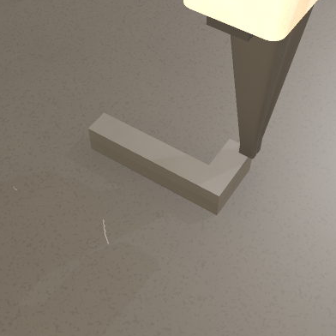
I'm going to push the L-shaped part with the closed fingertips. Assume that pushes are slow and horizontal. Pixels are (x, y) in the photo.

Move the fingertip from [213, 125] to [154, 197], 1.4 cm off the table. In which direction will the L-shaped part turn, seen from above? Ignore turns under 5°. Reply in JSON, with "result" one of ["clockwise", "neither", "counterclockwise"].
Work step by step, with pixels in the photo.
In the photo, it goes mostly down.
The center of mass is at [173, 163]. Projected to the push's height, it's at [173, 158].
The push's line passes right of the center of mass.
Pushing down, right of the center of mass, turns it clockwise.
Answer: {"result": "clockwise"}
